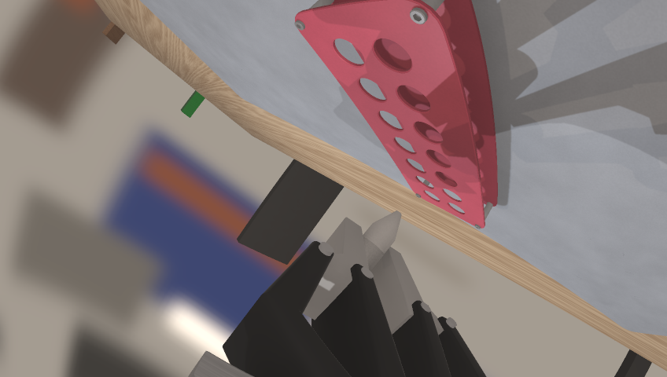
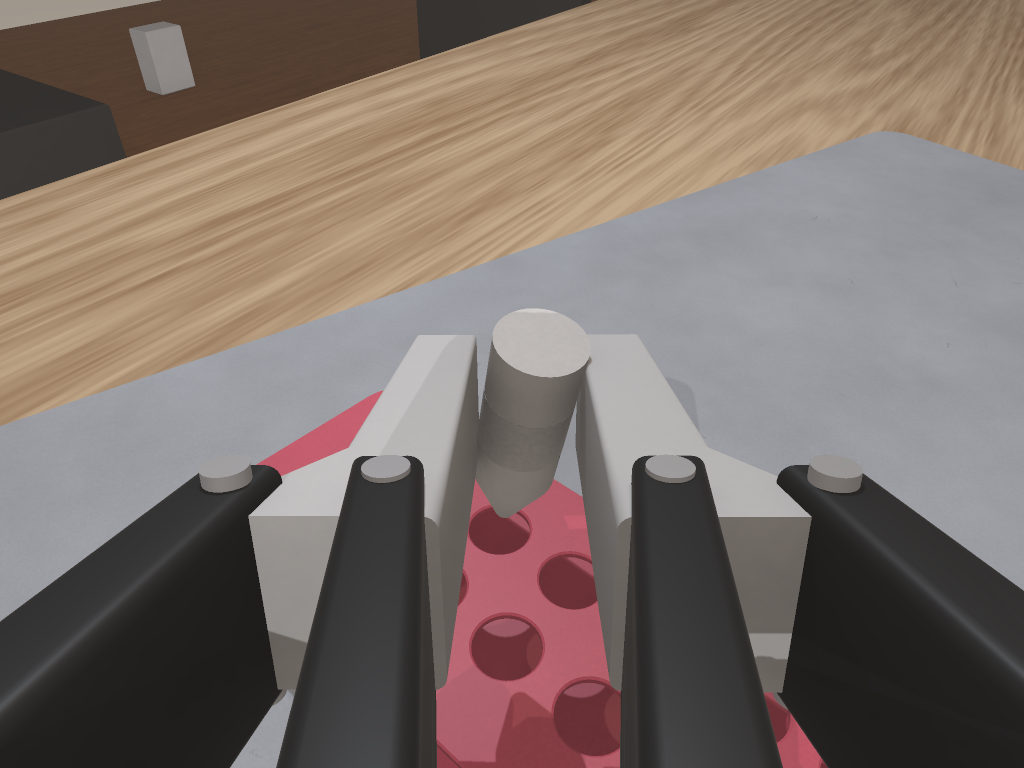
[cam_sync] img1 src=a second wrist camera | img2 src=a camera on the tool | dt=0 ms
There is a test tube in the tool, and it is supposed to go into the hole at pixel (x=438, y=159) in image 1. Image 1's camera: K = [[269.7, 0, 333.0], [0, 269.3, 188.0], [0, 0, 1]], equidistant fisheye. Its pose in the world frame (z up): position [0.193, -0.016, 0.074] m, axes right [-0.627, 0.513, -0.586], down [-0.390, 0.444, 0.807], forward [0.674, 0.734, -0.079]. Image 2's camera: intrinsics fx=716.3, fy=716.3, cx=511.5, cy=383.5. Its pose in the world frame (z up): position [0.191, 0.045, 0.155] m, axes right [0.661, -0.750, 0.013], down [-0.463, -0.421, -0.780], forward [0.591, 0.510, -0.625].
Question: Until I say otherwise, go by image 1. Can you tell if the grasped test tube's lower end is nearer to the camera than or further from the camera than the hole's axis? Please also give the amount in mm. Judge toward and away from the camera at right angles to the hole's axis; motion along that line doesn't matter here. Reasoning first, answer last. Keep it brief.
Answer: Image 1: leading end at [398, 212], hole at [438, 159]
Image 2: leading end at [504, 509], hole at [507, 645]
Let g be the gap along the axis, d the offset away from image 1's camera, and s the offset to the right in image 1
s ≈ -2.0 mm
In image 1 it looks 33.2 mm out along the axis: 0.93 g + 0.38 d = 33.2
In image 2 it looks 23.6 mm out along the axis: 0.52 g + 0.8 d - 0.31 s = 23.6
Solving: g = 32.6 mm, d = 7.5 mm
Answer: further, 7.5 mm
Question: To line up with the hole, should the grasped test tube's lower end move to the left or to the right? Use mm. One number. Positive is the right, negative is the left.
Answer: 2.0
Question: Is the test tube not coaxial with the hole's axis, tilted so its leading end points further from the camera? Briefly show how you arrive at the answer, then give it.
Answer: If it were straight, the test tube would be seen about 82° from end-on
It's seen about 72° from end-on
Its back end leans 82 - 72 = 10° nearer to the camera, so its leading end points further from the camera
Answer: yes
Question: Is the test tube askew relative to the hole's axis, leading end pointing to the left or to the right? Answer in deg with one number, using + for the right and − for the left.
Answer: 4
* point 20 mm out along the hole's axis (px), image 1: [417, 191]
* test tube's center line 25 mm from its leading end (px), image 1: [367, 251]
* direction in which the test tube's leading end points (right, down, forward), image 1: [0.65, -0.72, 0.22]
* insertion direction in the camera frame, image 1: [0.59, -0.81, 0.08]
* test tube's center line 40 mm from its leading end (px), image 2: [538, 355]
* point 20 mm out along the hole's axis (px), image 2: [507, 586]
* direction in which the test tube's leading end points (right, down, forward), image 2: [-0.13, 0.68, 0.72]
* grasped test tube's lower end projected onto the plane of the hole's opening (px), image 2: [503, 612]
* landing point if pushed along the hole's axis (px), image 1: [432, 161]
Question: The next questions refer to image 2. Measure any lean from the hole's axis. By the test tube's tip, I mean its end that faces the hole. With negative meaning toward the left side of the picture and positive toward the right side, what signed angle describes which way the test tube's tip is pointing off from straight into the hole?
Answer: -7°
